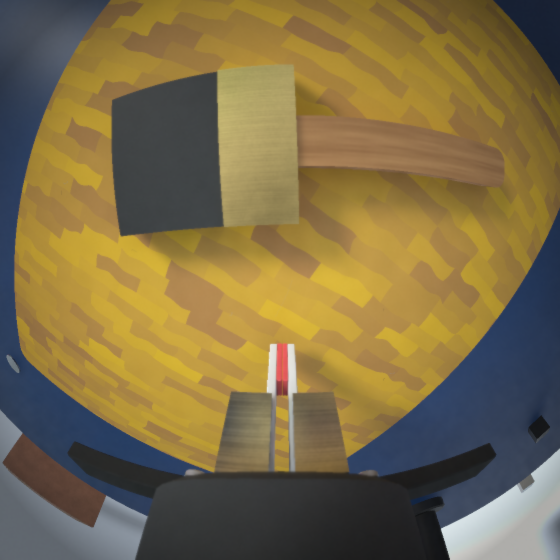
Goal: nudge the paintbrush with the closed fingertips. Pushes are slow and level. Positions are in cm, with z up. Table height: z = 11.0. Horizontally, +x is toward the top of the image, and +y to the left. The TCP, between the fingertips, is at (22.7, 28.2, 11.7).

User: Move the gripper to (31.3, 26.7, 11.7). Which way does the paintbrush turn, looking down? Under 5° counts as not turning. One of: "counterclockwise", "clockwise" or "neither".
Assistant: counterclockwise
